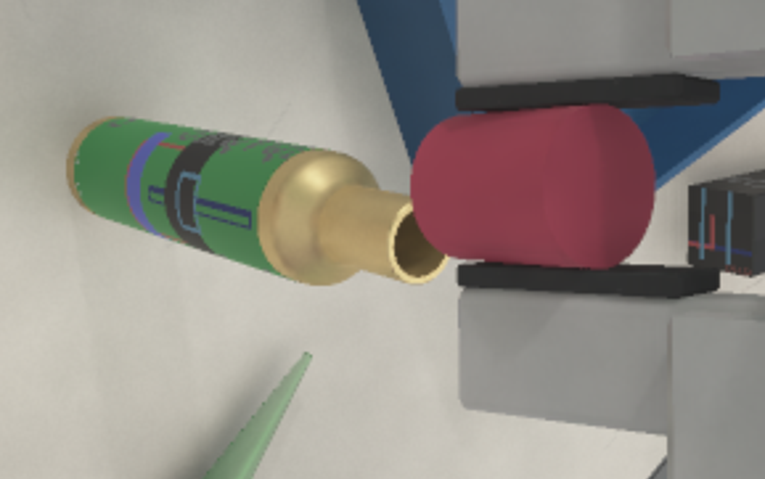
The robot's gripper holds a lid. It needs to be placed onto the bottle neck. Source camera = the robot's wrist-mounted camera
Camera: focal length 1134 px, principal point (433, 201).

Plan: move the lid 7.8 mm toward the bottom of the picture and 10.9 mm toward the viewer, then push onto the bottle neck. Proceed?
Not yet. That move goes the wrong way. Swing the lid's back end 6.7° toward the bottom of the picture and 2.2° away from the viewer, pivoting on its leading end. Move the lid 7.8 mm toward the bottom of the picture and 10.9 mm away from the viewer. Then slide it straight on.
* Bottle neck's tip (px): (421, 242)
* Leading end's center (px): (465, 187)
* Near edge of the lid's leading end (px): (409, 174)
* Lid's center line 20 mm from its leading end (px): (593, 186)
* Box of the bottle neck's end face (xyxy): [387, 199, 454, 285]
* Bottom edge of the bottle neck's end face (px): (412, 284)
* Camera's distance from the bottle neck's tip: 15.2 cm
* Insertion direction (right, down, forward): [-0.64, -0.13, 0.76]
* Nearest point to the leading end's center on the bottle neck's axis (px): (516, 265)
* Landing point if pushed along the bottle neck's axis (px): (371, 170)
